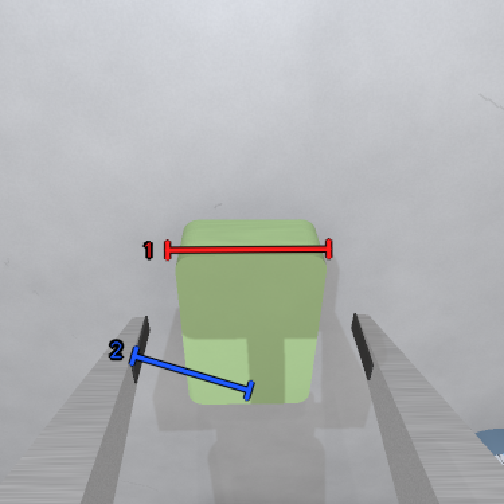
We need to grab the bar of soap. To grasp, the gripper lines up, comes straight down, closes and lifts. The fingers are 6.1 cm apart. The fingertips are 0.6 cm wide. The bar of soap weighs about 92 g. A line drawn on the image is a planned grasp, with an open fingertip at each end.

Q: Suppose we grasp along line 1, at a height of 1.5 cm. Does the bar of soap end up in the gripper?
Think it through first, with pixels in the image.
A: Open fingertips: (167, 250) and (328, 248)
Way in: clear.
The fingers overlap it by 1.0 cm from their tips.
Width at the pads: 5.4 cm
Once gripped, the pads press on it about 5° from head-on.
Weight: about 92 g
Center of mass: (249, 318), 3.8 cm horizontally from the middle of where it's gripped
The pads can hold that.
Answer: Yes
